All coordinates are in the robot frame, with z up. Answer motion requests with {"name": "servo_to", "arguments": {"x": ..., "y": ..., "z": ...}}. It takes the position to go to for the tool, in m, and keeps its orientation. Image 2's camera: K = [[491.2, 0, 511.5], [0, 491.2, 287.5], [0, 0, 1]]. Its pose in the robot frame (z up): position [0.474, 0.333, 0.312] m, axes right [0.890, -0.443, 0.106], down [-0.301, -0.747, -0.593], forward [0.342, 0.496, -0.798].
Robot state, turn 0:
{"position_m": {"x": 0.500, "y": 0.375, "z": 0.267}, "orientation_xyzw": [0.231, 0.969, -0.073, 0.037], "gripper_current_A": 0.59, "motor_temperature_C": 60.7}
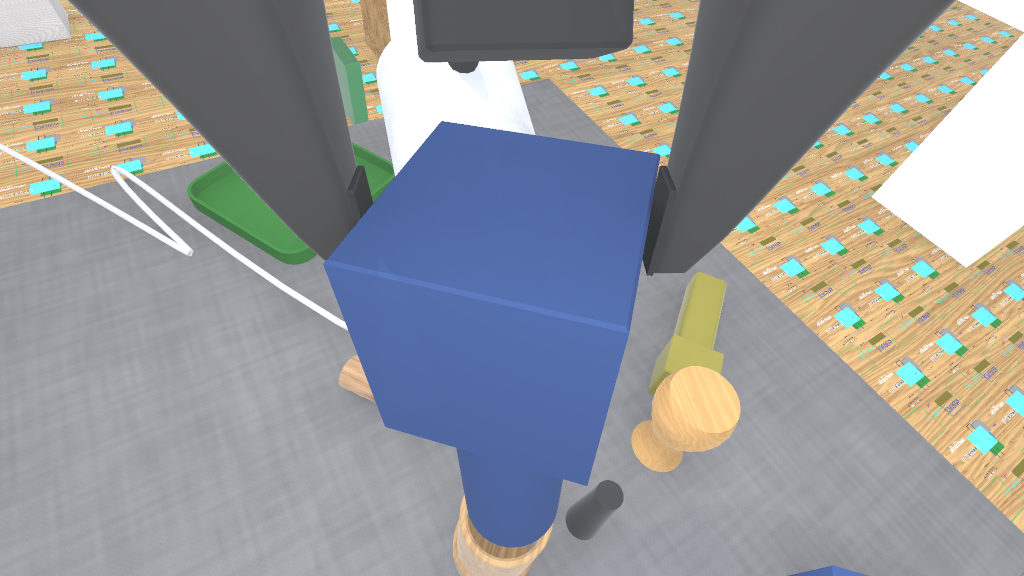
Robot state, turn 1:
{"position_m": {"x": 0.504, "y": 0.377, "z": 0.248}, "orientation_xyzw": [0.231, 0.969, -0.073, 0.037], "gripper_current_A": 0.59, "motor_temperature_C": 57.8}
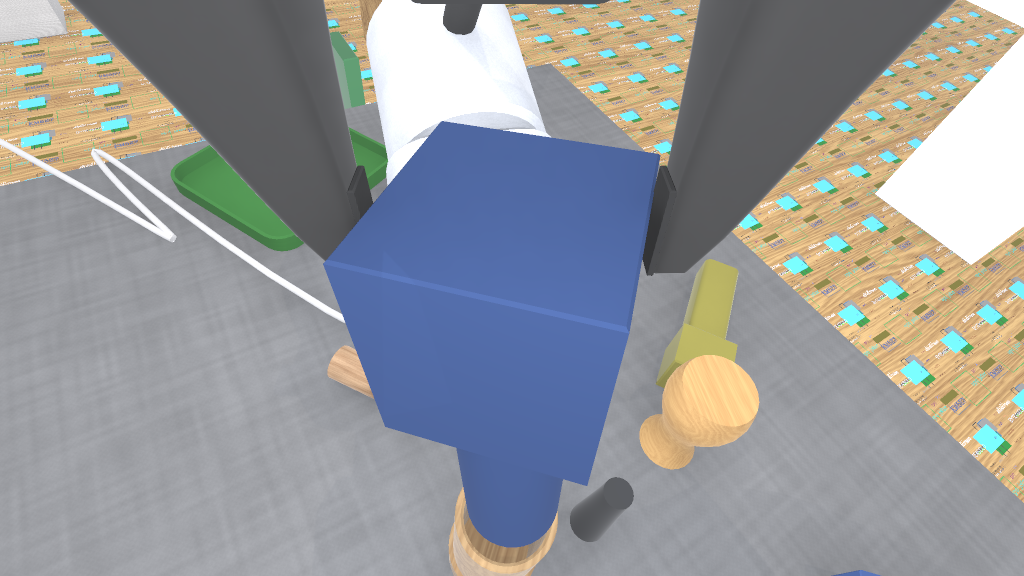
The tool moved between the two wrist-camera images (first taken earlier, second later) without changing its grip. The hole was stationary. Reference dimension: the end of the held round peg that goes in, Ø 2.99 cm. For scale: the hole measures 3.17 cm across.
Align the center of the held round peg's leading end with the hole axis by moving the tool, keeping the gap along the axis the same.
{"name": "servo_to", "arguments": {"x": 0.505, "y": 0.377, "z": 0.248}}
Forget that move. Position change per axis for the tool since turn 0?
{"x": 0.004, "y": 0.002, "z": -0.019}
